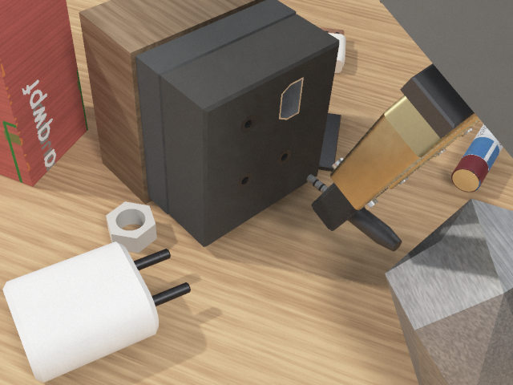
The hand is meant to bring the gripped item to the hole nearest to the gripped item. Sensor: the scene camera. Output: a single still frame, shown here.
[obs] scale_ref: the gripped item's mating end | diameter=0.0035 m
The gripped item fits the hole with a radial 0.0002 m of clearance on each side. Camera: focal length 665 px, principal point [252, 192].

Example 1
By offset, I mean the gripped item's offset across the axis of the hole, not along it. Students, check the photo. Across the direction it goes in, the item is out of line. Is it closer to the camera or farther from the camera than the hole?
Farther
